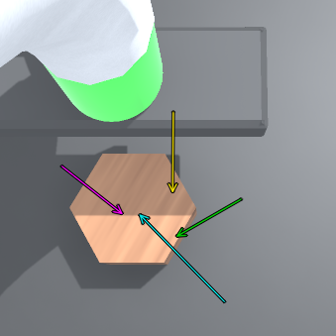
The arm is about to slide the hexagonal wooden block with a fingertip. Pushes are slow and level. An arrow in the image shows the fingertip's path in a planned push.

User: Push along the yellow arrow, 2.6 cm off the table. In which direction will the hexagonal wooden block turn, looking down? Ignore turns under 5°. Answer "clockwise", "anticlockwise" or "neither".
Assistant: clockwise

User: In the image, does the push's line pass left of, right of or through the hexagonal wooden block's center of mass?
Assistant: Right of it

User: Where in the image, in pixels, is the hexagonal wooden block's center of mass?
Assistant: [136, 211]

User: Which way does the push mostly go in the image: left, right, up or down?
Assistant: down

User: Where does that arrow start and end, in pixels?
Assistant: From [173, 111] to [172, 191]
